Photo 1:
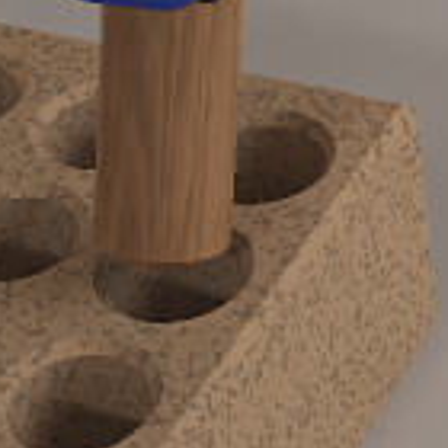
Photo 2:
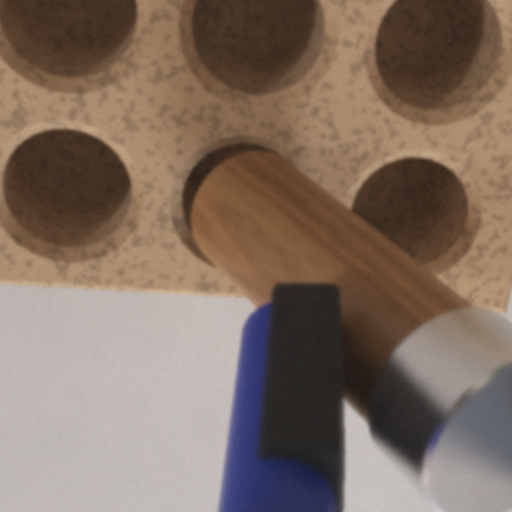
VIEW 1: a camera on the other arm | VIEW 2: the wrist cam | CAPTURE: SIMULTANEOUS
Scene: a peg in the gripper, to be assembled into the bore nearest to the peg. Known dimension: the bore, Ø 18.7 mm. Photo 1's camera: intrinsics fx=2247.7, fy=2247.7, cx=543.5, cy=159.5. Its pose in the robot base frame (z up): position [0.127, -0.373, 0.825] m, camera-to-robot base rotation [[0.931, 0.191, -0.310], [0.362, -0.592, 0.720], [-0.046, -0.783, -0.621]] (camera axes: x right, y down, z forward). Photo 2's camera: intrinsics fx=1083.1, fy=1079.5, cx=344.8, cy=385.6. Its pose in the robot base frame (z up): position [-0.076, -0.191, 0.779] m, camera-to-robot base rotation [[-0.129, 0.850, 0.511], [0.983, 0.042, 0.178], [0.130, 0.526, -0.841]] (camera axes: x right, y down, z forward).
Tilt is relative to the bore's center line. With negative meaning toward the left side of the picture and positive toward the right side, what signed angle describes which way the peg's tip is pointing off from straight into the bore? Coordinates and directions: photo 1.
-13°

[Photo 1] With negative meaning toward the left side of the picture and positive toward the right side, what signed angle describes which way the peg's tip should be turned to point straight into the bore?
+13°

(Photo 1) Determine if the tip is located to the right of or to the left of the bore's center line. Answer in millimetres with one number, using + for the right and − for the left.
-1.2

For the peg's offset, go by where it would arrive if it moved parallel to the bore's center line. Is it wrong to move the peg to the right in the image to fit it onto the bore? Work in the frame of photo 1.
No

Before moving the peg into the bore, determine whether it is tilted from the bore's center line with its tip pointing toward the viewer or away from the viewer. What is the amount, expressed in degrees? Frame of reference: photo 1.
Toward, 18°

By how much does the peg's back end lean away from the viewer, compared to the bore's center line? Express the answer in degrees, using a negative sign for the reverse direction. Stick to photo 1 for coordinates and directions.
18
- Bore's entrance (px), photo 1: (174, 268)
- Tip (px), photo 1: (161, 251)
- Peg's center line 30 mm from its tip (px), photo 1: (171, 39)
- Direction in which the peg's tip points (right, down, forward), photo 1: [-0.10, 0.95, 0.30]
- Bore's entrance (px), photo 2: (244, 206)
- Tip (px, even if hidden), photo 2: (244, 206)
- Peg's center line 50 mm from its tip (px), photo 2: (428, 372)
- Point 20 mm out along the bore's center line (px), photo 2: (251, 263)
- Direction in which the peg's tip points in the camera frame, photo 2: [-0.49, -0.50, 0.71]
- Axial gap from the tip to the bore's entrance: 2.9 mm
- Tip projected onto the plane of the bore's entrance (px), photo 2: (243, 198)
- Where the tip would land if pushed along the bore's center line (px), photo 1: (164, 267)

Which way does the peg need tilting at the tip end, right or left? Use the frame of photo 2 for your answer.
Right

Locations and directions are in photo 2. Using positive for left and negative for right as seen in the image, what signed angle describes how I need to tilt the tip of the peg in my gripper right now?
-22°
